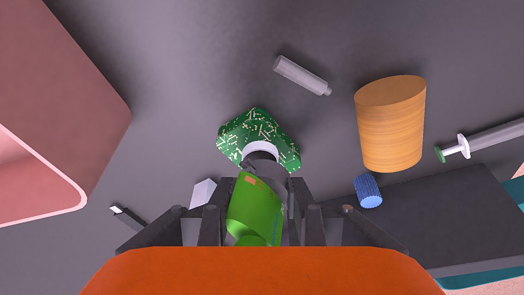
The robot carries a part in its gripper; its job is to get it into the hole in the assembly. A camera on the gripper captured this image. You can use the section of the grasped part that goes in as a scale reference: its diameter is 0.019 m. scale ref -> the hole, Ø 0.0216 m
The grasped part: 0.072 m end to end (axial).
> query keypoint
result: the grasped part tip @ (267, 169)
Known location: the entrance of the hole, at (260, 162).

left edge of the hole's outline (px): (243, 162)
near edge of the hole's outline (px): (259, 150)
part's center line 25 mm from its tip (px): (261, 201)
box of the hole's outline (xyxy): [243, 150, 276, 173]
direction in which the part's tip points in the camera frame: [0.16, -0.66, 0.73]
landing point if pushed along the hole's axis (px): (267, 162)
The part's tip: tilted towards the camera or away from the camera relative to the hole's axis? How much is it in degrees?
2° away
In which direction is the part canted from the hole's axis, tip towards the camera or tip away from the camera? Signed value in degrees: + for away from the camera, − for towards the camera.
+2
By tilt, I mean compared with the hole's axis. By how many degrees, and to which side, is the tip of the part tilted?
9° to the right
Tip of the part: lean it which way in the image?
Left
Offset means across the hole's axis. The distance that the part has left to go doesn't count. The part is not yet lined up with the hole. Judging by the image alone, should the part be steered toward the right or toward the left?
Toward the left
